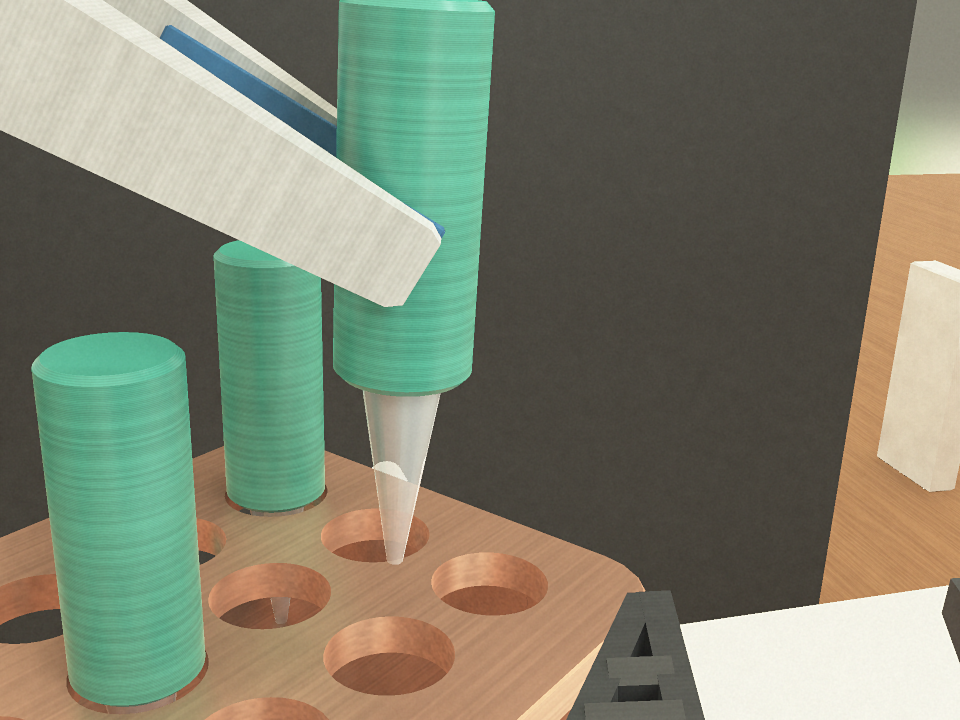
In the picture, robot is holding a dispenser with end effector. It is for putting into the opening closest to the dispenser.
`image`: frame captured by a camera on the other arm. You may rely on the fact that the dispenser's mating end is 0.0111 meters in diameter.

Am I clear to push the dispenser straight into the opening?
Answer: Yes. It's lined up and straight, so guide it straight in.
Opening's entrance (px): (389, 653)
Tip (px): (394, 560)
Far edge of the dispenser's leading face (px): (394, 556)
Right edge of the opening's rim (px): (454, 652)
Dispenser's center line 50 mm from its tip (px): (409, 209)
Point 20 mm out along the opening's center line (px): (389, 531)
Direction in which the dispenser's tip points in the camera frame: [-0.06, 0.94, 0.34]
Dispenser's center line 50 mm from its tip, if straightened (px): (396, 208)
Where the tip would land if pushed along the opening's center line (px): (394, 650)
